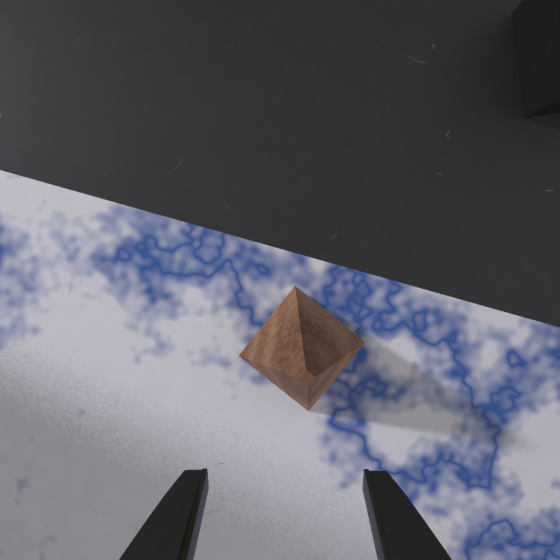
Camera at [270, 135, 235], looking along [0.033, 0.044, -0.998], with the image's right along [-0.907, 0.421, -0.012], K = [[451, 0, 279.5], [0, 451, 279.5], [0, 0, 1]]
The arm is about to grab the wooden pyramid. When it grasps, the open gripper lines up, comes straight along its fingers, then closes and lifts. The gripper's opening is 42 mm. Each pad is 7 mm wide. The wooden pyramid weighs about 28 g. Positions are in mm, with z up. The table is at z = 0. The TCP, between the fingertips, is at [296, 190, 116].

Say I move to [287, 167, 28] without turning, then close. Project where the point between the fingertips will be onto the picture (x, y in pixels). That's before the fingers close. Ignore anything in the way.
[281, 332]

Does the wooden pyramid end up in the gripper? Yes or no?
No

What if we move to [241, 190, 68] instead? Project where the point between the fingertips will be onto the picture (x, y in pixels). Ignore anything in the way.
[418, 355]

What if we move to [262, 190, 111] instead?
[393, 421]

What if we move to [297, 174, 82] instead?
[263, 391]

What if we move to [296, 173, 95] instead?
[263, 398]

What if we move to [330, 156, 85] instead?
[151, 384]
